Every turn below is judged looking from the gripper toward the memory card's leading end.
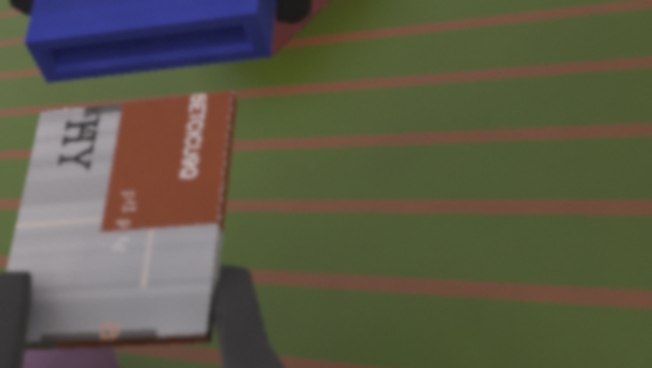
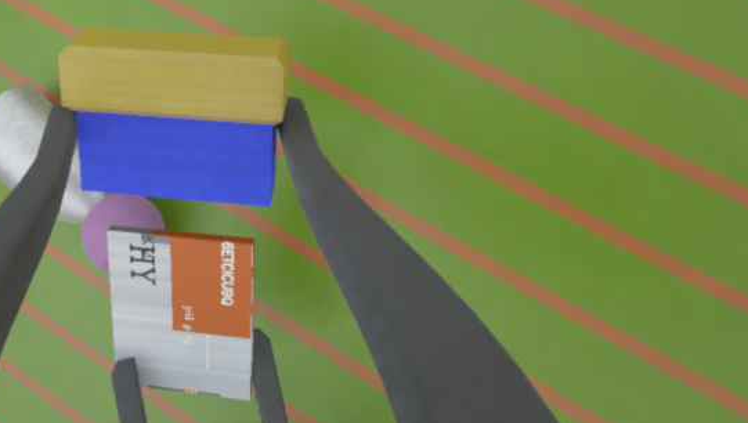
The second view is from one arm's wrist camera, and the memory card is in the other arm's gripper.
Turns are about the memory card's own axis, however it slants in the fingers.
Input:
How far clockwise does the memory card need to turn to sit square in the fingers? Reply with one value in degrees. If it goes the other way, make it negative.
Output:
18
